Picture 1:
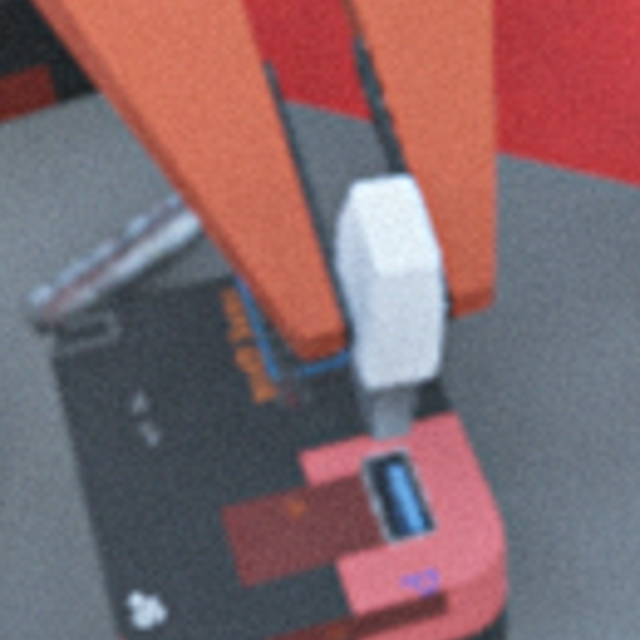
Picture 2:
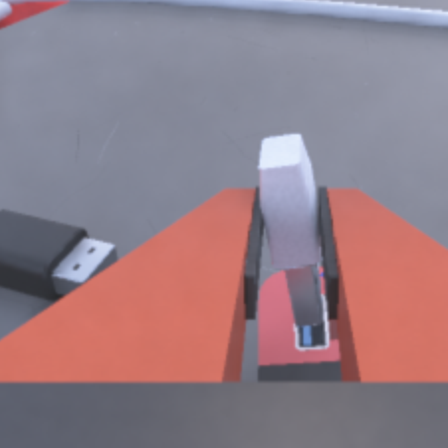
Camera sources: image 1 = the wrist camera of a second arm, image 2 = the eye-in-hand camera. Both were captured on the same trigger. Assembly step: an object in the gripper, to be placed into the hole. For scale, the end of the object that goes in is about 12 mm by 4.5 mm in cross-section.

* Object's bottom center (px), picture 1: (378,396)
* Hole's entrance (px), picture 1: (398,494)
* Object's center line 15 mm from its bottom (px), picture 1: (386,314)
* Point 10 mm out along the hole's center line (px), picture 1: (391,436)
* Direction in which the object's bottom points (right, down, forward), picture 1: [-0.10, 0.59, 0.80]
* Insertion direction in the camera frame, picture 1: [0.05, 0.69, 0.73]
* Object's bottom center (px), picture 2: (308,304)
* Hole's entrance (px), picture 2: (310,320)
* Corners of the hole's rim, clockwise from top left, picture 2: (296,296), (322,295), (326,346), (298,348)
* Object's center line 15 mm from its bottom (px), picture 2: (295,229)
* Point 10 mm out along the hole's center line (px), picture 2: (308,280)
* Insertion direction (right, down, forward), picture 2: [0.05, 0.87, 0.49]
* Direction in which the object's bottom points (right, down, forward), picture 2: [0.16, 0.93, 0.34]
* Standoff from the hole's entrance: 10.2 mm
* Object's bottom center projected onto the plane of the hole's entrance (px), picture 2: (311,345)
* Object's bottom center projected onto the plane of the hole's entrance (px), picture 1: (385,456)
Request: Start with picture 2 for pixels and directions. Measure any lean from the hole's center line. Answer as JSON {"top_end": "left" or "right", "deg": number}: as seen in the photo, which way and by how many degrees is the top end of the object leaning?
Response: {"top_end": "left", "deg": 5.9}
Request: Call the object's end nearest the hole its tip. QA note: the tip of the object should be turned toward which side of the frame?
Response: Left
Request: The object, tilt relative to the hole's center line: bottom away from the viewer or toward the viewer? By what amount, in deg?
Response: Toward, 9.1°
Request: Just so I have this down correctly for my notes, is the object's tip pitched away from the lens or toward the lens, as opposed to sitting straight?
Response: Toward
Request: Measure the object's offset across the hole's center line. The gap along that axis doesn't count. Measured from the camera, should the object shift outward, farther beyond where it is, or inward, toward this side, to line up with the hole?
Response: Outward
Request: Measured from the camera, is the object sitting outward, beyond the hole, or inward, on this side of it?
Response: Inward
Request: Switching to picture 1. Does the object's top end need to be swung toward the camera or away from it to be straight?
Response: The top end needs to be swung away from the camera.
